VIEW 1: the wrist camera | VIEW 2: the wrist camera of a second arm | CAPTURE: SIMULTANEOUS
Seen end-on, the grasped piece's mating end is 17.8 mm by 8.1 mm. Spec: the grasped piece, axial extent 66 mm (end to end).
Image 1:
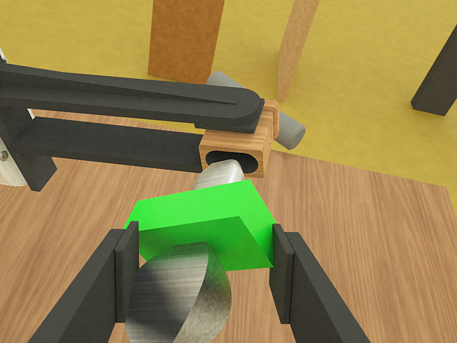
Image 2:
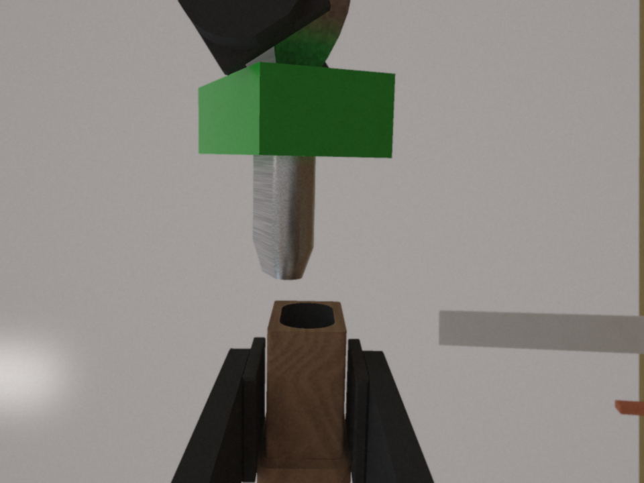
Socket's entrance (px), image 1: x=231, y=162
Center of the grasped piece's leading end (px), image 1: x=224, y=166
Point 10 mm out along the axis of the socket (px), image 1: x=225, y=181
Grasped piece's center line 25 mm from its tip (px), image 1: x=204, y=222
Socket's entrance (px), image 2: x=307, y=314
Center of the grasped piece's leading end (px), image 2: x=281, y=273
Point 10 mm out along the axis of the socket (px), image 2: x=308, y=262
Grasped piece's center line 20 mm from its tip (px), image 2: x=283, y=166
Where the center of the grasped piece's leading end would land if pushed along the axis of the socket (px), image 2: x=281, y=314
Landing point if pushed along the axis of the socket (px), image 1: x=229, y=151
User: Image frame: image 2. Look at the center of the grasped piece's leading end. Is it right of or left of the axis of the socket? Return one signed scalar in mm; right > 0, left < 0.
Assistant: -5.0
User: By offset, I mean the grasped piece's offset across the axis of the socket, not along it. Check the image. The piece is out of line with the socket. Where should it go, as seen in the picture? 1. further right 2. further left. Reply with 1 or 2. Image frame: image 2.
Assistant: 1
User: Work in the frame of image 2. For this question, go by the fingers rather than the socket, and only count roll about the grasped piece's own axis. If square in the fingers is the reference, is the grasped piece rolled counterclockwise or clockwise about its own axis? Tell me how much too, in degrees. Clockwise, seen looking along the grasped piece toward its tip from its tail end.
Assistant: 31 degrees counterclockwise
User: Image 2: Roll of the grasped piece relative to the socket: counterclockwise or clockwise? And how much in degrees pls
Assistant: 23 degrees counterclockwise
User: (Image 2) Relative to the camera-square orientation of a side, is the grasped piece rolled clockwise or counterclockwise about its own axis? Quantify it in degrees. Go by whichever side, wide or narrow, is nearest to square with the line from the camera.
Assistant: 20 degrees counterclockwise
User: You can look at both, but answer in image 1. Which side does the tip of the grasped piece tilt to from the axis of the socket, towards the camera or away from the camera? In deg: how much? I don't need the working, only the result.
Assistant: 0 degrees
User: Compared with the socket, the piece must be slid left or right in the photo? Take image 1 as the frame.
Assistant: Right
